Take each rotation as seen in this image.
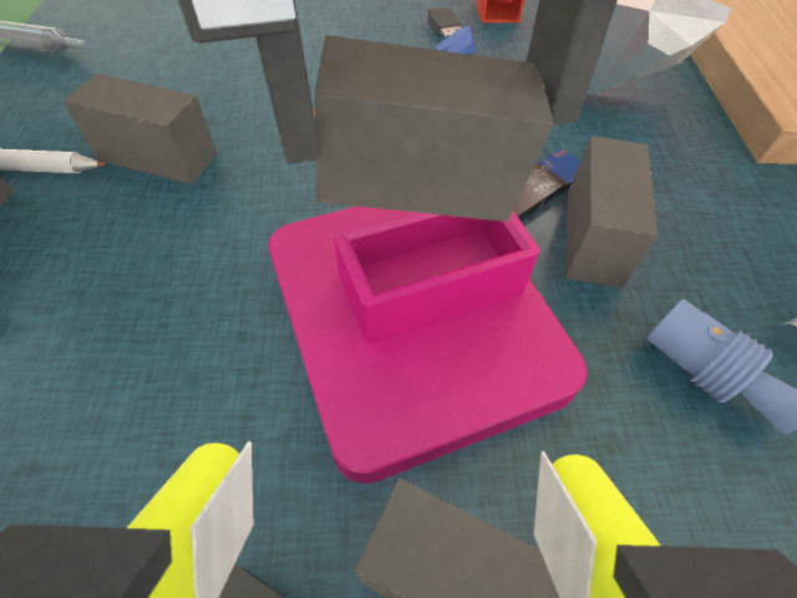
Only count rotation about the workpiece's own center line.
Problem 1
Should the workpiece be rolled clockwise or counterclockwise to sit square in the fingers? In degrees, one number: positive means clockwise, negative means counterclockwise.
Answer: -13
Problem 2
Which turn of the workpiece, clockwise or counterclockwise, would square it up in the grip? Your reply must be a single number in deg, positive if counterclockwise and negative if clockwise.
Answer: 13
